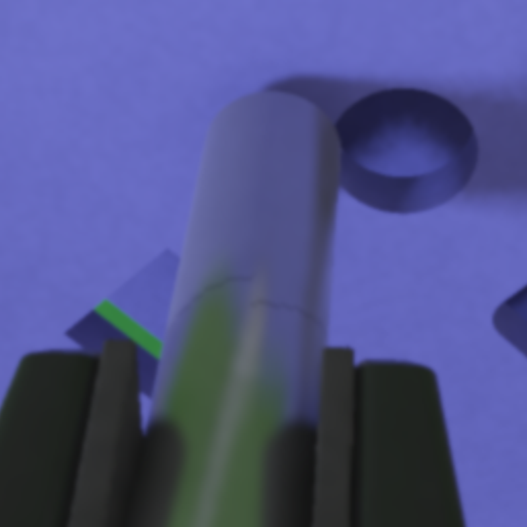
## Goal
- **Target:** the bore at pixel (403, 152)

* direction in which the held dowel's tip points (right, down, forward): [0.02, -0.45, 0.89]
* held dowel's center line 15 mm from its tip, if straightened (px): (252, 331)
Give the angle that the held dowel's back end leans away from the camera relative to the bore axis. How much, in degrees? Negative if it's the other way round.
-2
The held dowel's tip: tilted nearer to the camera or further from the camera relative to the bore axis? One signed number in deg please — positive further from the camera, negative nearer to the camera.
2
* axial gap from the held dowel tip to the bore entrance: 0.17 cm
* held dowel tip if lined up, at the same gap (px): (403, 169)
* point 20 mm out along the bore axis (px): (405, 407)
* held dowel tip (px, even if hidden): (273, 146)
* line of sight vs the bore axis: 33°
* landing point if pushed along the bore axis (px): (275, 129)
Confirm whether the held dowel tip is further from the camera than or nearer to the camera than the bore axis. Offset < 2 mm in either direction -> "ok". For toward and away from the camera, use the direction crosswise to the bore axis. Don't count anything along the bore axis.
ok
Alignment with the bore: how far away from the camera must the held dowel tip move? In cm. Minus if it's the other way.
0.11
